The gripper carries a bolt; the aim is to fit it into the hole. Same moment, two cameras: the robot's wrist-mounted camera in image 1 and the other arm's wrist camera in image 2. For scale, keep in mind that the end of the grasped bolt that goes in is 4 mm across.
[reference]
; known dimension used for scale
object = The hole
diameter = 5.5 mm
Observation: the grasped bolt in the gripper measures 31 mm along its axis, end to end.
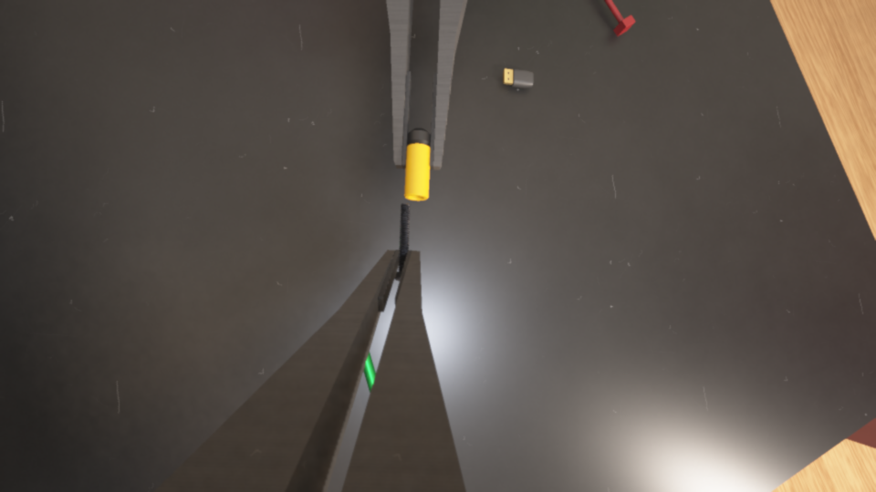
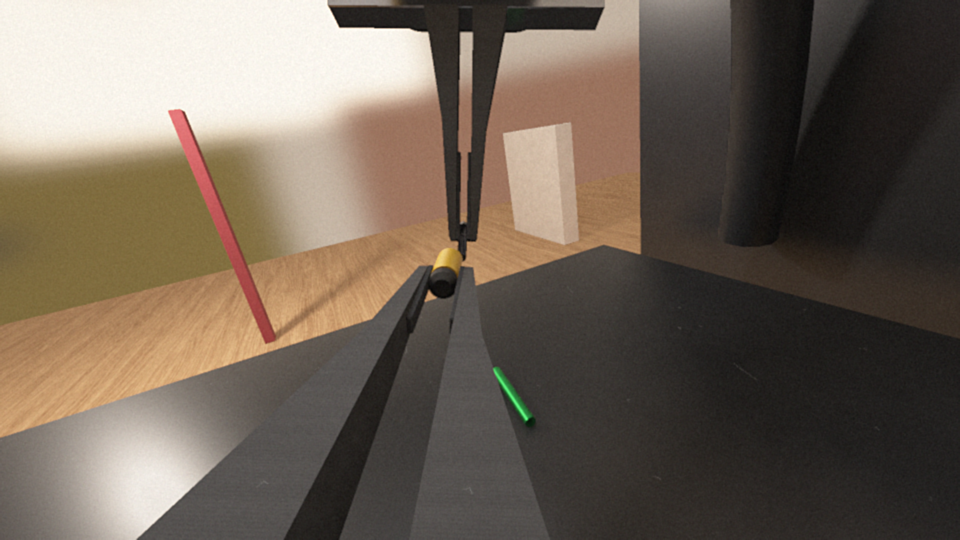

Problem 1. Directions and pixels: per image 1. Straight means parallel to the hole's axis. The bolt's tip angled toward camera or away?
away

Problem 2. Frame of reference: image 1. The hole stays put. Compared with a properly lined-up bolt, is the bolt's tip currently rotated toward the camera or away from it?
The tip is rotated 9° away from the camera.
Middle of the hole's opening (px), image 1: (416,197)
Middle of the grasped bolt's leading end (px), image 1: (405,204)
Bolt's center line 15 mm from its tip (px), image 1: (404,240)
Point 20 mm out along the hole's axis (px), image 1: (413,246)
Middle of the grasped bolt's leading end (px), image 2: (461,257)
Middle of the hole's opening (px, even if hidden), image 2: (450,259)
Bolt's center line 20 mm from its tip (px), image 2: (462,237)
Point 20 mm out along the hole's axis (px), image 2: (454,244)
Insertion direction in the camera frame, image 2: [-0.02, 0.37, -0.93]
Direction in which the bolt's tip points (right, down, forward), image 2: [0.01, 0.51, -0.86]
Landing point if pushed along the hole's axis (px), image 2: (461,260)
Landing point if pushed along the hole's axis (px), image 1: (405,197)

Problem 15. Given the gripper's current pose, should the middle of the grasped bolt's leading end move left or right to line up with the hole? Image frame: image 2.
Left

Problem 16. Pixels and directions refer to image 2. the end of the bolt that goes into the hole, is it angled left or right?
right
